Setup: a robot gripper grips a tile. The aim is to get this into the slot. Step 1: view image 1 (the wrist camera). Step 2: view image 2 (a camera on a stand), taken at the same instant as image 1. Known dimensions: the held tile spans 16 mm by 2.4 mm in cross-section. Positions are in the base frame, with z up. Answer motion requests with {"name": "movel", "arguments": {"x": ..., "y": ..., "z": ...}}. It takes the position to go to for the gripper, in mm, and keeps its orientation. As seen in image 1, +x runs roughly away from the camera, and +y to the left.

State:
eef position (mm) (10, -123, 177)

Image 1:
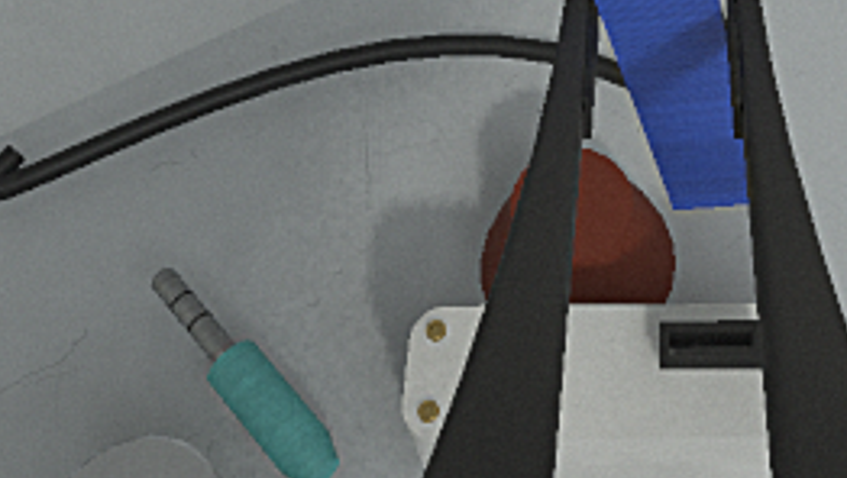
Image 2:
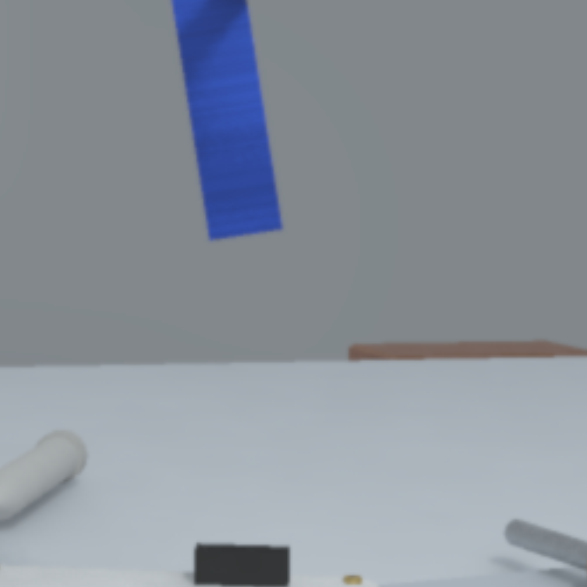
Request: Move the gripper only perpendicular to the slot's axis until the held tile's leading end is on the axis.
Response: {"name": "movel", "arguments": {"x": 14, "y": -123, "z": 177}}

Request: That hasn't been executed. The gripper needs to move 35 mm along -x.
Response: {"name": "movel", "arguments": {"x": -25, "y": -123, "z": 177}}
